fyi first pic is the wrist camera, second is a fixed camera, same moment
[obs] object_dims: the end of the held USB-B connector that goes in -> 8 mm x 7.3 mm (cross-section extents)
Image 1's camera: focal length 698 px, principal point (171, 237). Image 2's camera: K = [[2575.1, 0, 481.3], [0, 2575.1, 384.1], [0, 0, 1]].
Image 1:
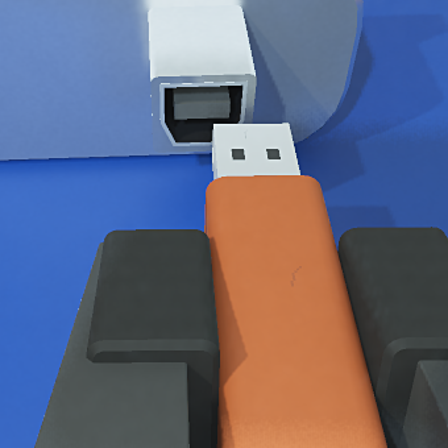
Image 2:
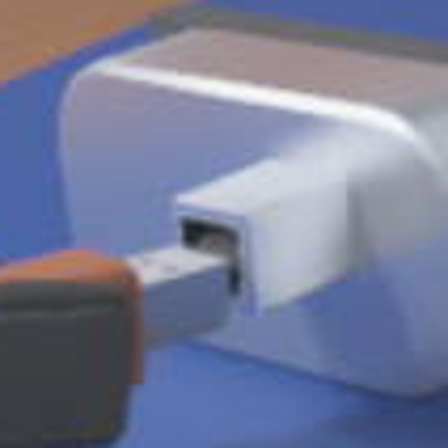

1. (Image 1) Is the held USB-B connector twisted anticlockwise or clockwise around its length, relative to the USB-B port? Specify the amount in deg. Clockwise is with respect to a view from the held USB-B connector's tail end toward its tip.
0°
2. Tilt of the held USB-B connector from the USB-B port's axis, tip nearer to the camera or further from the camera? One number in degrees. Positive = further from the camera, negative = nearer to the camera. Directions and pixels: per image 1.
+6
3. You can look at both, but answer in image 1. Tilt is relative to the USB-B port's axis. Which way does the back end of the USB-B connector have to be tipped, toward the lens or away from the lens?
Away from the lens
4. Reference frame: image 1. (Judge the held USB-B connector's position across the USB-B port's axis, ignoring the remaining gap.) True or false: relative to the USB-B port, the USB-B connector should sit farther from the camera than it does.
False
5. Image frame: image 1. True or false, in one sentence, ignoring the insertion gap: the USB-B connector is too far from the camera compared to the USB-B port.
True, it is too far from the camera.
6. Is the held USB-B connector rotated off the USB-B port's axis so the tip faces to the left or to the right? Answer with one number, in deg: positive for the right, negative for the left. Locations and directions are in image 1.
+1
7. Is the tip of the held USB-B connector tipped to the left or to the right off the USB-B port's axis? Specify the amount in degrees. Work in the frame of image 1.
right, 1°
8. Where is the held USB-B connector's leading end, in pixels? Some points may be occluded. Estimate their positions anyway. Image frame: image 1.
(248, 150)
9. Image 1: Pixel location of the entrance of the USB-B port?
(202, 115)
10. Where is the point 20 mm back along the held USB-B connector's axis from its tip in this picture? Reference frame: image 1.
(267, 283)
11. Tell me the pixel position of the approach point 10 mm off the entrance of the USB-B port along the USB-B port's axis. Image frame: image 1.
(209, 175)
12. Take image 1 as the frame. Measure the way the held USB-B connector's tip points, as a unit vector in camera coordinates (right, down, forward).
[0.00, -0.68, 0.73]
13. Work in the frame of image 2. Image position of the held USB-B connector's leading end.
(204, 288)
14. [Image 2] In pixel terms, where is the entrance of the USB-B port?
(213, 258)
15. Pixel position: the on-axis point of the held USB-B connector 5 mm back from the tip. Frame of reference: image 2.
(166, 299)
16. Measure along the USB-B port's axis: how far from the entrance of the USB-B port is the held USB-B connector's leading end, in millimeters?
5.8 mm
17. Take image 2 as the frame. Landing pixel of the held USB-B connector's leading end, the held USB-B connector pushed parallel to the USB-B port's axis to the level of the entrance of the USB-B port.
(245, 269)
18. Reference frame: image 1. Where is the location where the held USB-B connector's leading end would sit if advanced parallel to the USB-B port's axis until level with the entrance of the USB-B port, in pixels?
(242, 117)
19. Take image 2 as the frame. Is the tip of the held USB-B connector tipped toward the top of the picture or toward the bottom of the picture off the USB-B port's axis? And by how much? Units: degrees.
down, 6°
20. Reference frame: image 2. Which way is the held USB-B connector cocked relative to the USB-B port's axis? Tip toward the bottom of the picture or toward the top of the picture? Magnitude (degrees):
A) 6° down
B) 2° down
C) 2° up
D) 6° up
A
